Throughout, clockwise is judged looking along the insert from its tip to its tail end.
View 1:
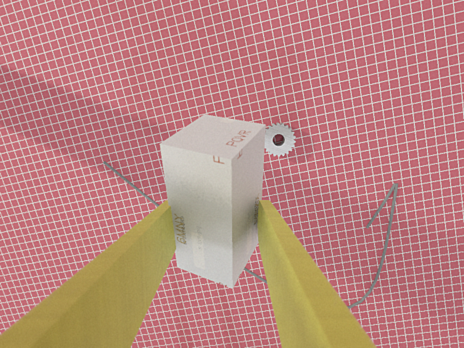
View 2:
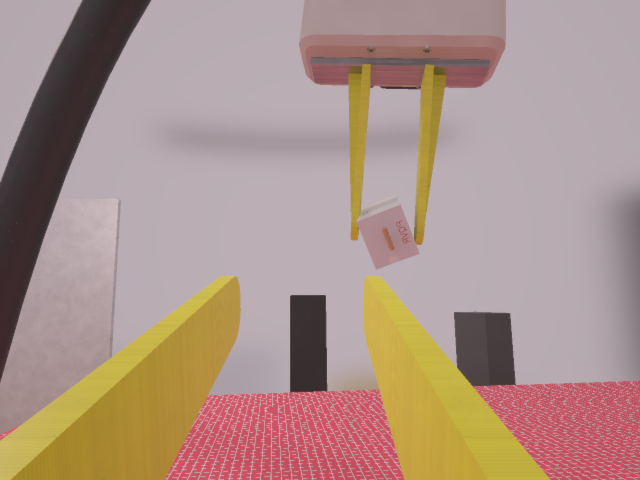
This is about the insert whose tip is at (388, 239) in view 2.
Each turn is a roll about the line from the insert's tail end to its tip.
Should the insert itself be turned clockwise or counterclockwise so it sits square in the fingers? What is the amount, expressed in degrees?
clockwise, 25.3°
